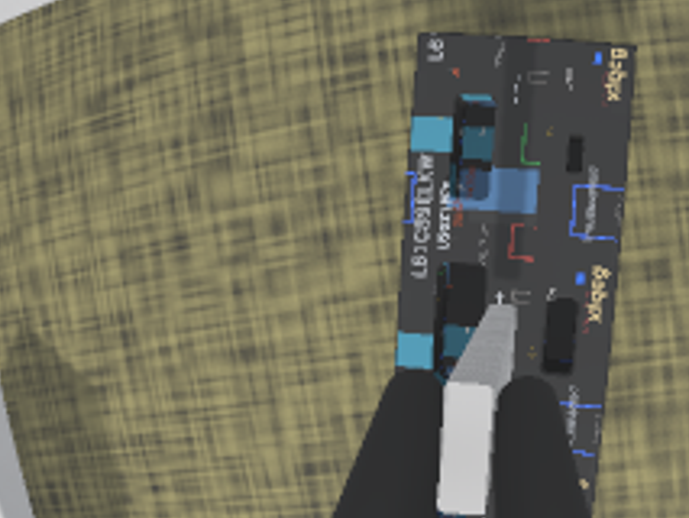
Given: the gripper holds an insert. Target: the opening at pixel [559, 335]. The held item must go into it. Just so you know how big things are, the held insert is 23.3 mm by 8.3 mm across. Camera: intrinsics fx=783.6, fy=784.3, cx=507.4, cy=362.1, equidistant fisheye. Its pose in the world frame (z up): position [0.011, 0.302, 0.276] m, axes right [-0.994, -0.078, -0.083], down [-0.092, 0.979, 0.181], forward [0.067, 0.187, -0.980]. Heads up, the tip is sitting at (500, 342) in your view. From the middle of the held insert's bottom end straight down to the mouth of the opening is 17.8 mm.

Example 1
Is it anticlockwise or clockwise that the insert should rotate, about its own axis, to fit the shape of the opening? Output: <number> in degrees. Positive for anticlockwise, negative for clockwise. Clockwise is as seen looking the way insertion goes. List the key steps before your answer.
Across its tip, its midline runs from (486, 341) to (514, 344)
Matched to the opening, that would run from (486, 341) to (514, 344)
So it's rolled about 0°
=> 0
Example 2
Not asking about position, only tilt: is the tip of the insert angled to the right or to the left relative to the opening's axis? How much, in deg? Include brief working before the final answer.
Tip at (500, 342)
50 mm back along its center line: (488, 379)
If it were straight, that would be at (480, 375)
The difference has a component of 7.4 px to the right
At about 4.19 px/mm, that's 7.4 / 4.19 = 1.8 mm
Its back end leans asin(1.8 / 50) = 2° that way, so its tip points to the left
=> left, 2 degrees
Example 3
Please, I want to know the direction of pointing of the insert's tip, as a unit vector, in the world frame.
[0.04, -0.01, -1.00]
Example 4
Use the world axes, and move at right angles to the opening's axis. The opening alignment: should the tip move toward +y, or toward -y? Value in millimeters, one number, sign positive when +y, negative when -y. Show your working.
Move to the right ≈ 17.6 mm, along [-1.00, -0.08, 0.00]
Move toward the bottom of the picture ≈ 0.3 mm, along [-0.08, 1.00, 0.00]
y: 17.6 × -0.08 + 0.3 × 1.0 = -1.1 mm
=> -1.1
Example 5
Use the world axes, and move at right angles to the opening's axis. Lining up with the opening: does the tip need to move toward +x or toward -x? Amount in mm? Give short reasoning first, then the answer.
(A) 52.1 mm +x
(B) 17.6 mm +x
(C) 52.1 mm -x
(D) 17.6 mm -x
Move to the right ≈ 17.6 mm, along [-1.00, -0.08, 0.00]
Move toward the bottom of the picture ≈ 0.3 mm, along [-0.08, 1.00, 0.00]
x: 17.6 × -1.0 + 0.3 × -0.08 = -17.6 mm
=> D
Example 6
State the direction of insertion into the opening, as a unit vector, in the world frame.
[0.00, 0.00, -1.00]
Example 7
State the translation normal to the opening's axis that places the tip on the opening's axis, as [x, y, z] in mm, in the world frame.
[-17.5, -1.1, 0.0]
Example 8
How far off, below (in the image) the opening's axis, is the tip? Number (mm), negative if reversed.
-0.3
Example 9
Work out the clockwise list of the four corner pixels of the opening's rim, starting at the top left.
(548, 296), (578, 299), (571, 374), (541, 371)
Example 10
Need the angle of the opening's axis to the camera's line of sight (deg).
9 degrees
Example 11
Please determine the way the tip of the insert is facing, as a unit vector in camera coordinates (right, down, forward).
[0.05, -0.20, 0.98]
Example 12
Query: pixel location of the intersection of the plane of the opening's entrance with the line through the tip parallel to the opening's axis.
(505, 334)
